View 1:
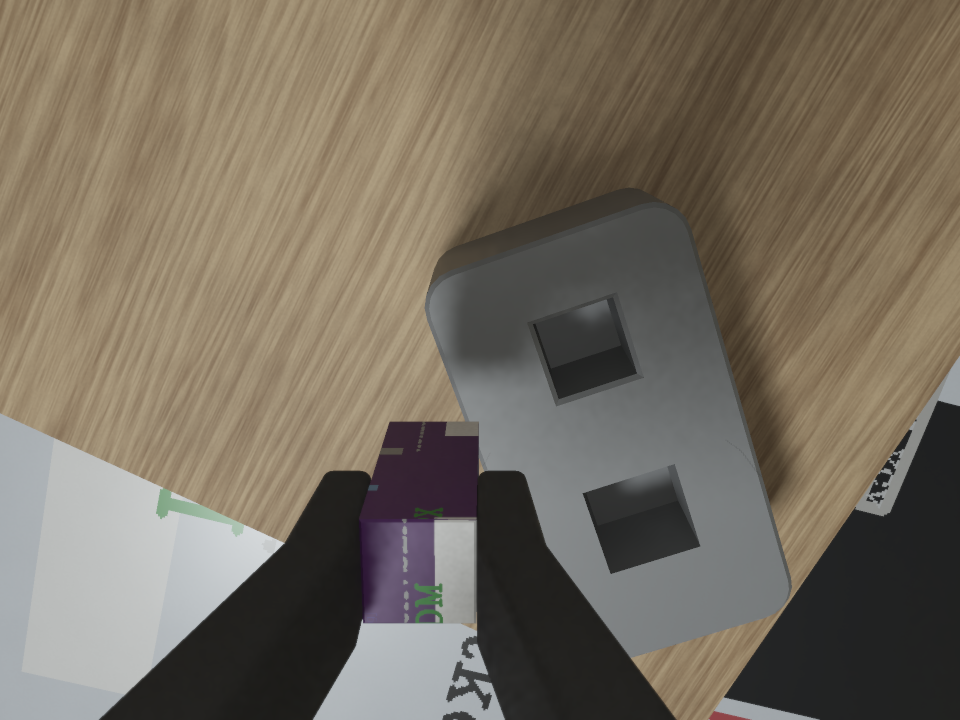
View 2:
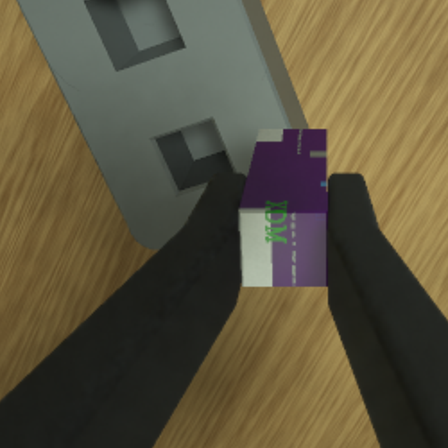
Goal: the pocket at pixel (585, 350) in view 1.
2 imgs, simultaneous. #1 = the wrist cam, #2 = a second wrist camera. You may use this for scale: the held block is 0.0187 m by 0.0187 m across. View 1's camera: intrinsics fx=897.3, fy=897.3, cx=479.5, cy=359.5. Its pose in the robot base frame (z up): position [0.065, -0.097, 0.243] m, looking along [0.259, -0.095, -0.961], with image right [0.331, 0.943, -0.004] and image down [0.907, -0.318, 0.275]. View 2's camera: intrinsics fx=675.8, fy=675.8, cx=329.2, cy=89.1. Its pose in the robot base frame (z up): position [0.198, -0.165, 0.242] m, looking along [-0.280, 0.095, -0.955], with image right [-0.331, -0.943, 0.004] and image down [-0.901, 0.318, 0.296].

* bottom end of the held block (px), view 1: [434, 462]
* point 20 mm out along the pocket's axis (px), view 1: [595, 373]
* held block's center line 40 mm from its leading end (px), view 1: [421, 550]
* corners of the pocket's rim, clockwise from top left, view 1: [533, 325], [613, 298], [637, 374], [559, 400]
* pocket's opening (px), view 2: [194, 157]
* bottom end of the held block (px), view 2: [293, 159]
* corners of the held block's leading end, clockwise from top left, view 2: [259, 128], [326, 128], [327, 189], [261, 189]
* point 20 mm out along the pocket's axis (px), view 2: [182, 182]
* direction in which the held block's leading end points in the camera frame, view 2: [-0.01, -0.31, 0.95]
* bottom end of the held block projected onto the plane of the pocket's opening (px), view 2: [298, 116]
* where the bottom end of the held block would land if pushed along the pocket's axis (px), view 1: [442, 406]
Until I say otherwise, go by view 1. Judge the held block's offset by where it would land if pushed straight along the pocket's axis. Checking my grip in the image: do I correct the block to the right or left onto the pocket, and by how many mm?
Right, 37.1 mm
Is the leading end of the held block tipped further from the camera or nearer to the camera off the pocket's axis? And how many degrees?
further, 1°
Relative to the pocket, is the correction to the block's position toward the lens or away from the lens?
Toward the lens
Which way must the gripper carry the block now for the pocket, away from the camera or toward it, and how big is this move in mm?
Toward the camera, 10.6 mm.
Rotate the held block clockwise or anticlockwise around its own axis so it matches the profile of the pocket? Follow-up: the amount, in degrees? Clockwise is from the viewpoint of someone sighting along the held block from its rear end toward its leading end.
anticlockwise, 19°
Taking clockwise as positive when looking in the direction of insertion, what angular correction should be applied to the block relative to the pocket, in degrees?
-19°
